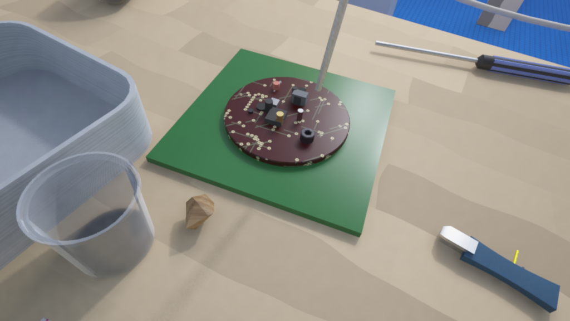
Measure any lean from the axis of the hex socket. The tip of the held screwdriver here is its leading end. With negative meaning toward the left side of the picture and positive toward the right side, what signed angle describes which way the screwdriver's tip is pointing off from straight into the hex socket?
-5°

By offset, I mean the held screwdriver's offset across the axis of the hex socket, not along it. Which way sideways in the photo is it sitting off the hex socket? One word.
right

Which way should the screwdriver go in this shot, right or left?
It should go left.
